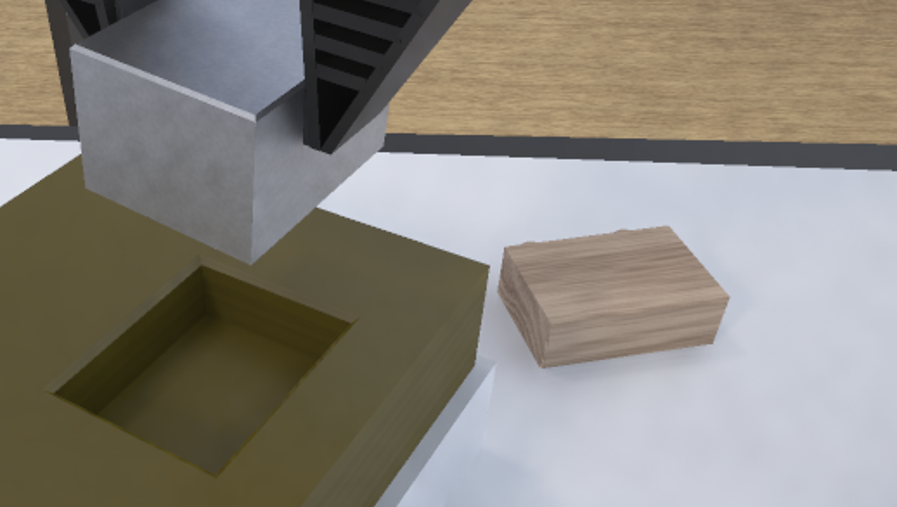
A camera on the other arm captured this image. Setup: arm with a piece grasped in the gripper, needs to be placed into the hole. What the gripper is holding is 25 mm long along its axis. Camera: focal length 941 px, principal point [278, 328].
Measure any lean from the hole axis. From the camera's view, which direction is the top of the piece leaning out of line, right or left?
Right
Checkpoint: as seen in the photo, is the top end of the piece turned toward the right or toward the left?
right
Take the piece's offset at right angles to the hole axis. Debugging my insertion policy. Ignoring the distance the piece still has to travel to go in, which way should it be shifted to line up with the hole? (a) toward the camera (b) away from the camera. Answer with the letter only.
a
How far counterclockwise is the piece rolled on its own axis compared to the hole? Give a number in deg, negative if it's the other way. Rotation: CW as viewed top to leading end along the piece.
-0.3
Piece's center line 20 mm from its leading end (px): [243, 57]
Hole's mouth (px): [207, 351]
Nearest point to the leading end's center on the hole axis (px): [192, 214]
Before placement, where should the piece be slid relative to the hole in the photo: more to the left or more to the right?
It should be slid more to the left.
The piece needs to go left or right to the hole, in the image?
Left
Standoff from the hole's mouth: 28.6 mm
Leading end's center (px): [240, 169]
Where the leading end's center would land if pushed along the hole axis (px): [248, 303]
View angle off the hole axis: 47.9°
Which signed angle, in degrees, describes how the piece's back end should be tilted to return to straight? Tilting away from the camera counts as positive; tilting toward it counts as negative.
+2.8°
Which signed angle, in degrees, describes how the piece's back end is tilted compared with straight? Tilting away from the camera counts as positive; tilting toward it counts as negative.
-2.8°
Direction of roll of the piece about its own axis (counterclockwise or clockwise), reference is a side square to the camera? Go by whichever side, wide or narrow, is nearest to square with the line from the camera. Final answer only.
Clockwise
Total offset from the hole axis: 14.7 mm
